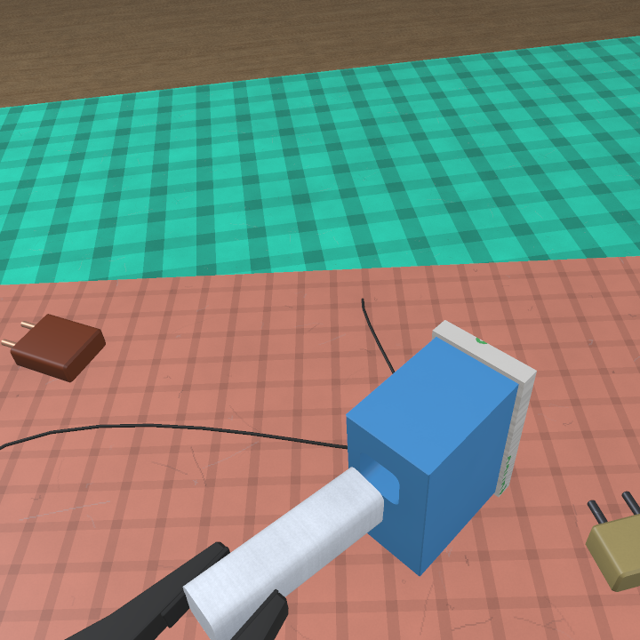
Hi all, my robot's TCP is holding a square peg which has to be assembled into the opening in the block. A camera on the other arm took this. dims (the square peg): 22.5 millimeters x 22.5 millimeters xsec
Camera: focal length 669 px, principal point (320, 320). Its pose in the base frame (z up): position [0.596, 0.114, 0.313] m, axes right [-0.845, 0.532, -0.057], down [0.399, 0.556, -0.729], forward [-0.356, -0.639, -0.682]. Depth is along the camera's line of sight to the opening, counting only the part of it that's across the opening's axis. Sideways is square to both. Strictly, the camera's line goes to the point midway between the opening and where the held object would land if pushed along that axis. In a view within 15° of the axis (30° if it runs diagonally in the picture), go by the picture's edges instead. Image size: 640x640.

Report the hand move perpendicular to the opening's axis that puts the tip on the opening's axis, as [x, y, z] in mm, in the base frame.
[-0.5, 2.2, 7.7]
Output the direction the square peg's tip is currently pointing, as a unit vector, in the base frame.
[-0.99, -0.13, -0.05]
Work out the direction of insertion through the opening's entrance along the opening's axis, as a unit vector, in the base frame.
[-0.97, -0.23, 0.00]
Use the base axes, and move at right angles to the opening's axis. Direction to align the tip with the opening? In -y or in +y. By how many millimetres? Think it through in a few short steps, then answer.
Move down in the image ≈ -1.0 mm, along [-0.21, 0.89, -0.39]
Move away from the camera ≈ -8.0 mm, along [0.09, -0.38, -0.92]
y: -1.0 × 0.89 + -8.0 × -0.38 = 2.2 mm
Final answer: +y, 2.2 mm
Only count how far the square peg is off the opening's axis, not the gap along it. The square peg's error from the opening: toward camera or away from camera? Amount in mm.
Away from camera, 8.0 mm.
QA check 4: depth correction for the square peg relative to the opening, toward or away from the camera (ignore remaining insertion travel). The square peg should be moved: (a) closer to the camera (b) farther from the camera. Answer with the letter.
a
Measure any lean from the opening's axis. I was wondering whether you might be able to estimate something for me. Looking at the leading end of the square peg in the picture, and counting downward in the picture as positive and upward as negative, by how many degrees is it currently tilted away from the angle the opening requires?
+7°
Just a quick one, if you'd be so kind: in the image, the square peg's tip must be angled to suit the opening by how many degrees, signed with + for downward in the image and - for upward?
-7°
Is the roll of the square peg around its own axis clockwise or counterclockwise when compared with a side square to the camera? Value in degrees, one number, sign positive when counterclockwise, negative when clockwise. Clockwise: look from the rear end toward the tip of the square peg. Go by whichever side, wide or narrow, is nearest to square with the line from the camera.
25
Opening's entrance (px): (379, 478)
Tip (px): (365, 494)
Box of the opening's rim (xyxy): [359, 449, 399, 507]
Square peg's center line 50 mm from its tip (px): (275, 561)
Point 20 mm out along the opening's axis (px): (348, 508)
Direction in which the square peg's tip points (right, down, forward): [0.77, -0.43, 0.47]
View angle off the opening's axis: 65°
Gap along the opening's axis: 6.3 mm
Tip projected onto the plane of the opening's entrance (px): (375, 485)
